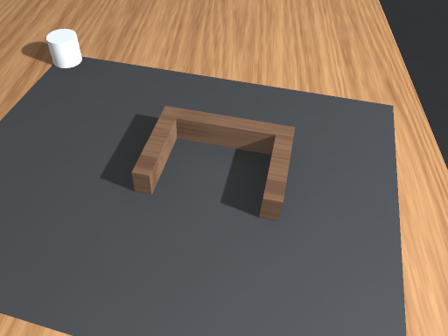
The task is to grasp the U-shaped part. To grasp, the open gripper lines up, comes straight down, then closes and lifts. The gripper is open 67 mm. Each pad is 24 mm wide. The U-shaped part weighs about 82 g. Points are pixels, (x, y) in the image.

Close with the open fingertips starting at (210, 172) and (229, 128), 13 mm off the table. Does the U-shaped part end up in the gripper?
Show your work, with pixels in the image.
Way in: a finger hits the U-shaped part at (241, 119).
Answer: No.
